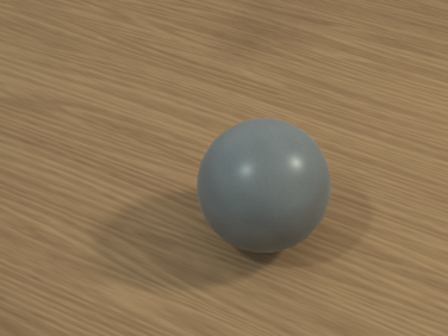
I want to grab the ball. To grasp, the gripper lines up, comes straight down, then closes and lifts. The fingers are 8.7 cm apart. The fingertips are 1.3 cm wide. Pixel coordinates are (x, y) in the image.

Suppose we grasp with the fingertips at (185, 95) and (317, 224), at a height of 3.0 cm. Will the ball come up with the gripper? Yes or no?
Yes
